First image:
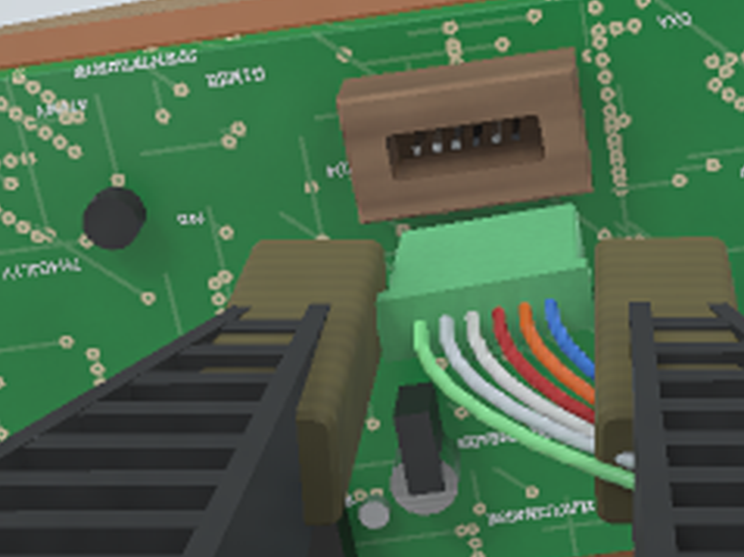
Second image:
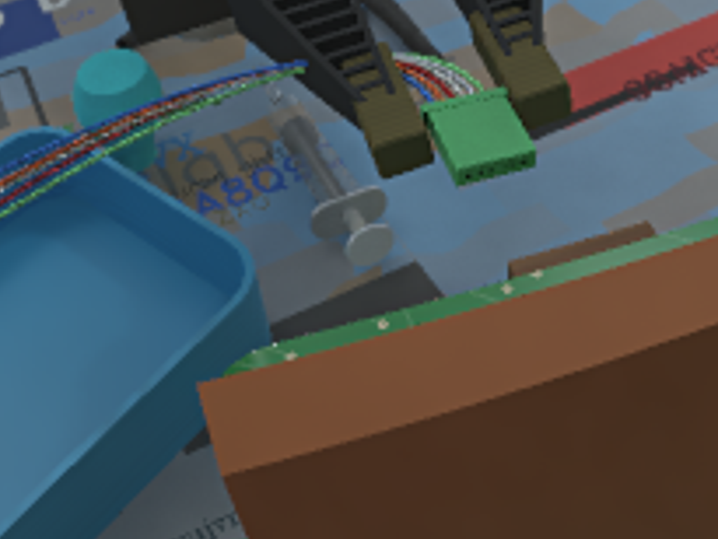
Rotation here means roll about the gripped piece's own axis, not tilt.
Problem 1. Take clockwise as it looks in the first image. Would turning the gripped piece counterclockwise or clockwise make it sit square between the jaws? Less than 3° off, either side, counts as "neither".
Clockwise
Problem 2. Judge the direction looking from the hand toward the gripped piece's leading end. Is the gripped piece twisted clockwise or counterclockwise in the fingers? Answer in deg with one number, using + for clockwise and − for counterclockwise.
-9
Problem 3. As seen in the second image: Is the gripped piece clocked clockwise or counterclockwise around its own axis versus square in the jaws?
Clockwise
